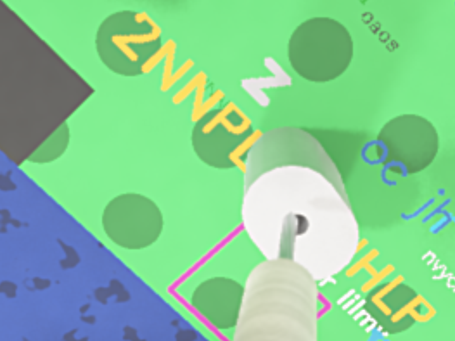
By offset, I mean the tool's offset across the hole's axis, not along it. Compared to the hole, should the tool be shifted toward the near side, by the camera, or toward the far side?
Toward the far side, 5.7 mm.

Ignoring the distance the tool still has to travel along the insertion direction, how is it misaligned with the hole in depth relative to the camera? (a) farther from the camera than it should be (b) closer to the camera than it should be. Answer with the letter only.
b

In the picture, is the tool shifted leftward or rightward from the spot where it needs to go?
It's shifted leftward.

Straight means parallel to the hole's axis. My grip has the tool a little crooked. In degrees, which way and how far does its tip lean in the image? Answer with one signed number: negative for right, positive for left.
-5°
